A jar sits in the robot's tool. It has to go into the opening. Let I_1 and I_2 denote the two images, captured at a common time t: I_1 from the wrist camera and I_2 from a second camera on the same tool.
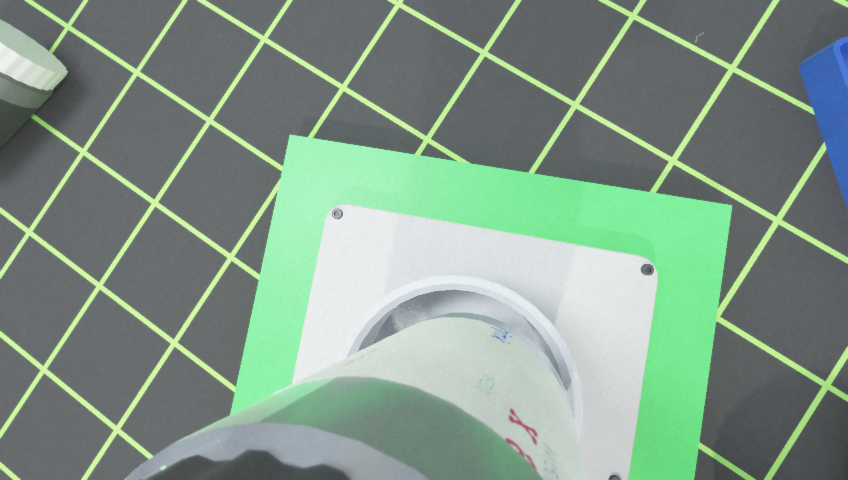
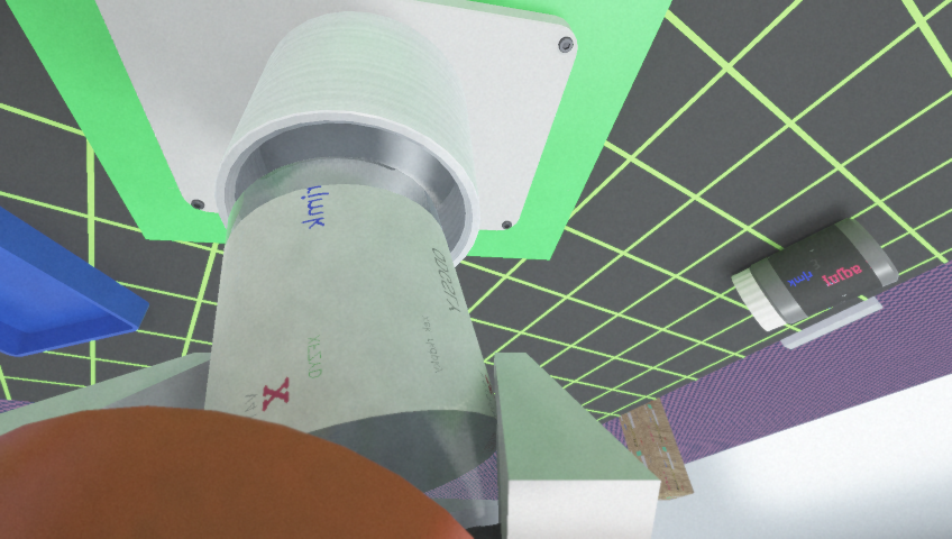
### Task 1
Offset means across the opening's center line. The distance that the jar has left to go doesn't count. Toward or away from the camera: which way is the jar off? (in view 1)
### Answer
Away from the camera
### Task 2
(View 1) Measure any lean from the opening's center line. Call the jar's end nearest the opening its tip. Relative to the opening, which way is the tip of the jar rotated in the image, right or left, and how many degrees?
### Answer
Right, 10.6 degrees
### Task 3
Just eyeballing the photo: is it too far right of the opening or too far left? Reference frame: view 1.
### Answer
It's too far right.
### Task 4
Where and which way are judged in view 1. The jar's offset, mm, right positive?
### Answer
3.6 mm
